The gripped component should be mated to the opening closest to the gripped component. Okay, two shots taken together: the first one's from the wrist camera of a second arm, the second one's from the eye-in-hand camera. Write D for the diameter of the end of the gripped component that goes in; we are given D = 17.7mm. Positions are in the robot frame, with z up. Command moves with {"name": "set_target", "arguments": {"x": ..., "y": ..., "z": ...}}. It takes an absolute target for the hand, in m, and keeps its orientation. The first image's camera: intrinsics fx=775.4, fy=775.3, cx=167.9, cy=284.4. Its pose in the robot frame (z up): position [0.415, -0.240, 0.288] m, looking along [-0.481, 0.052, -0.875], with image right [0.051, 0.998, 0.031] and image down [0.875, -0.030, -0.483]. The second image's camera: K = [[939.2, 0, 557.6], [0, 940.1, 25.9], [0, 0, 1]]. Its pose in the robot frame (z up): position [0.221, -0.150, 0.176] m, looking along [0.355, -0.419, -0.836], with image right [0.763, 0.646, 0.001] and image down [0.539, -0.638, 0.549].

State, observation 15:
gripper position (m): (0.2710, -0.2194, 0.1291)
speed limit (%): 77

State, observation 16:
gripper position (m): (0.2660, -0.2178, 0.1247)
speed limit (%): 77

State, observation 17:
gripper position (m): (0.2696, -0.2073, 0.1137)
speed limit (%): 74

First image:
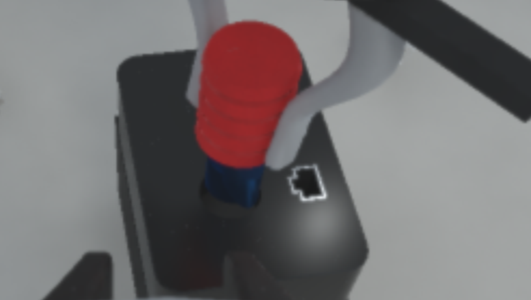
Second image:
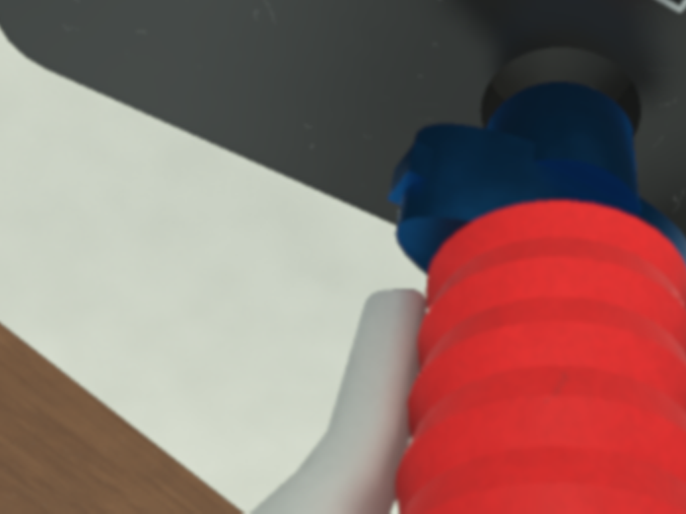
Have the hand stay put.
{"name": "set_target", "arguments": {"x": 0.2696, "y": -0.2073, "z": 0.1137}}
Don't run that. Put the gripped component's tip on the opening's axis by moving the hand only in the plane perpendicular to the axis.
{"name": "set_target", "arguments": {"x": 0.2700, "y": -0.2075, "z": 0.1137}}
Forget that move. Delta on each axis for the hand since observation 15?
(-0.0014, 0.0121, -0.0154)
